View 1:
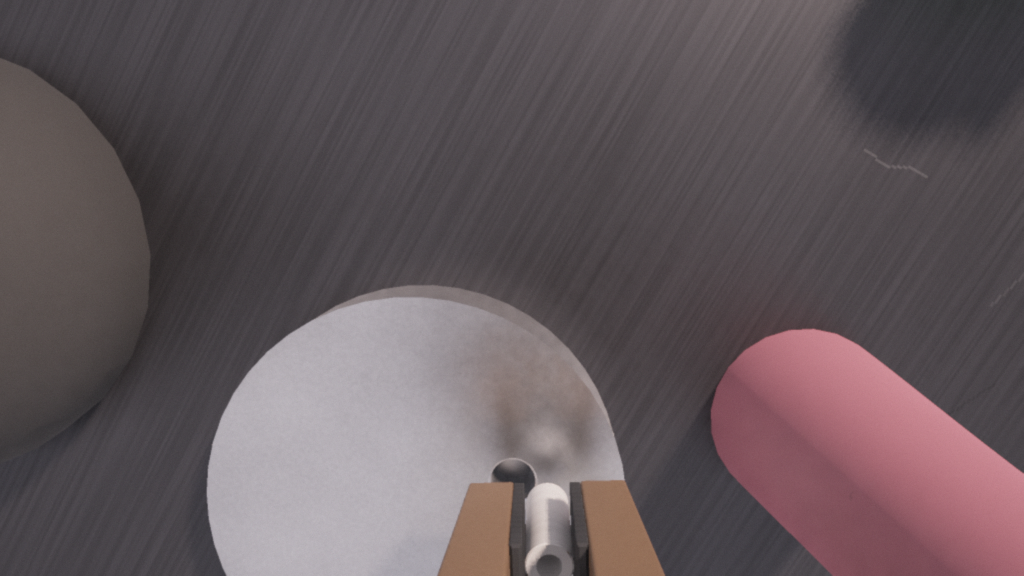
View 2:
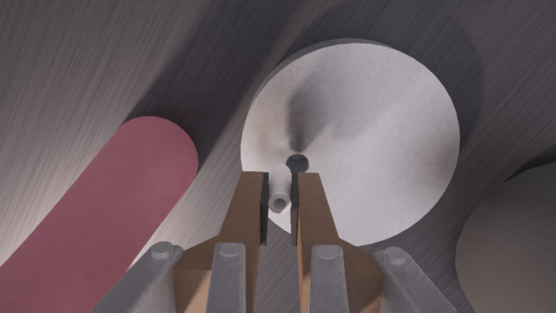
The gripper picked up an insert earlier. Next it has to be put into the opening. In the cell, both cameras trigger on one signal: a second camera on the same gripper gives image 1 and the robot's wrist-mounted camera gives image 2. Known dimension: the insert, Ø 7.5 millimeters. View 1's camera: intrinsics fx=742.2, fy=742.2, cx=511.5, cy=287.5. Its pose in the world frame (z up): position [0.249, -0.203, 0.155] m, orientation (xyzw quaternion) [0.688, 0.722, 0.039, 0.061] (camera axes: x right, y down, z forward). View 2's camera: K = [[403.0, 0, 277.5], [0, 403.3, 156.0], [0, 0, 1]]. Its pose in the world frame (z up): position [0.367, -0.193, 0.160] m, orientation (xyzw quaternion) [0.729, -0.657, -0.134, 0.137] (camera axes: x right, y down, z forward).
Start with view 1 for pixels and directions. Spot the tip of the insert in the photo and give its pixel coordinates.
[547, 502]

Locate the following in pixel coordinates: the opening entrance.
[512, 481]

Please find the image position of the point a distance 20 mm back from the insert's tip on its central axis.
[549, 557]

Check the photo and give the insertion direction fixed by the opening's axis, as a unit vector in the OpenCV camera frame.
[0.03, -0.14, 0.99]

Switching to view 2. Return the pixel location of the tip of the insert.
[280, 173]

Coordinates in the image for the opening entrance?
[297, 164]

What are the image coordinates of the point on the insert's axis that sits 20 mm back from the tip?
[279, 199]

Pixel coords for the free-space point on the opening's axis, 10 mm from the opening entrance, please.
[298, 175]

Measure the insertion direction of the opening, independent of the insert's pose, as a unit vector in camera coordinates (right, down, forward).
[0.01, -0.38, 0.93]

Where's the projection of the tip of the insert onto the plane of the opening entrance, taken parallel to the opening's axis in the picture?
[280, 163]

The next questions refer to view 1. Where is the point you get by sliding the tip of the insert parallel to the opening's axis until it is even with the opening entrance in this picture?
[546, 482]

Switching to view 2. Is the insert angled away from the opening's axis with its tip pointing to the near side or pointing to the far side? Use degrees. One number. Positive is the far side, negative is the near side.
0

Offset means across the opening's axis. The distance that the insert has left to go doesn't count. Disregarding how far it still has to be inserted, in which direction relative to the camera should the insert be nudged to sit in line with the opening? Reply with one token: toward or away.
away

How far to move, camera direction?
1 mm away from the camera.
